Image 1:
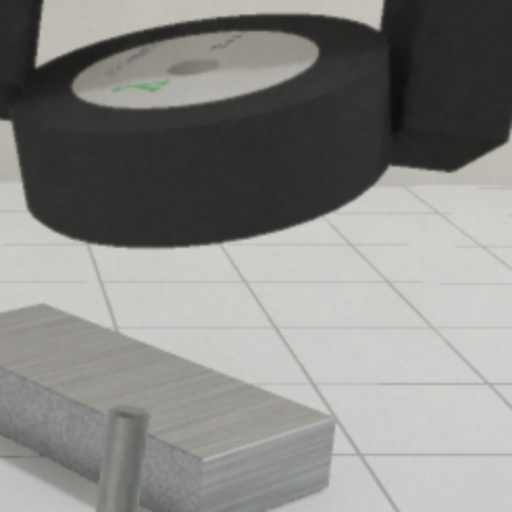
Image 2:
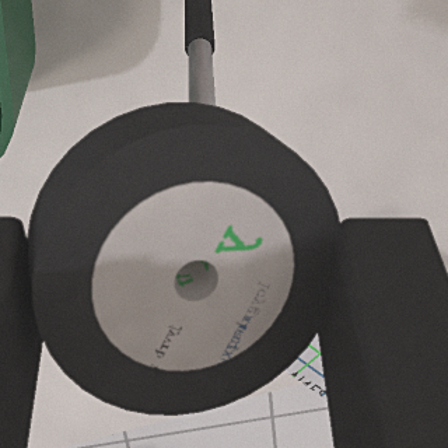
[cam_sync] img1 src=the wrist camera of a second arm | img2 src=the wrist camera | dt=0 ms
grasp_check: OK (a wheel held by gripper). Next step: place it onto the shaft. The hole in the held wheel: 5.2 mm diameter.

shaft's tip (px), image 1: (130, 409)
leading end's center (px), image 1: (205, 179)
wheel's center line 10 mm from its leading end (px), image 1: (195, 78)
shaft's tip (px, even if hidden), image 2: (203, 139)
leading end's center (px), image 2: (172, 241)
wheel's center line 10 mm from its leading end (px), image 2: (193, 276)
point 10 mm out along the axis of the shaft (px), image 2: (205, 176)
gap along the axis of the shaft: 24.2 mm
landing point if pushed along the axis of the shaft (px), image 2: (174, 139)
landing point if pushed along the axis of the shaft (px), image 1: (172, 414)
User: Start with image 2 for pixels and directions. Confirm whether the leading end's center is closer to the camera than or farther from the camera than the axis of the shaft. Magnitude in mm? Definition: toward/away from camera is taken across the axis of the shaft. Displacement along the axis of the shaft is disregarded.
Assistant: 0.1 mm closer
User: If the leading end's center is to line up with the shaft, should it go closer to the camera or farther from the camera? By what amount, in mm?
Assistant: 0.1 mm farther
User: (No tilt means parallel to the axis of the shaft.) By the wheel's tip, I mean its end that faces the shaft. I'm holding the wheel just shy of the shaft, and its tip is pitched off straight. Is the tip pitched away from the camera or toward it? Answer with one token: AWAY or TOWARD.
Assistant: AWAY
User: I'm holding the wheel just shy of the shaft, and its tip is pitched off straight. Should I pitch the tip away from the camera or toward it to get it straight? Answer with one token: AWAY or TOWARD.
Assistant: TOWARD
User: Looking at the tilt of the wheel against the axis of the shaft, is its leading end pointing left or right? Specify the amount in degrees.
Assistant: 15° left
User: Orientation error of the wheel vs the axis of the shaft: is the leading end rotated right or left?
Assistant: left
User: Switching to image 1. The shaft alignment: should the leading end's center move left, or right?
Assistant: left
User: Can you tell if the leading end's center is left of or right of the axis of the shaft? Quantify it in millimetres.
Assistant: 4.4 mm right
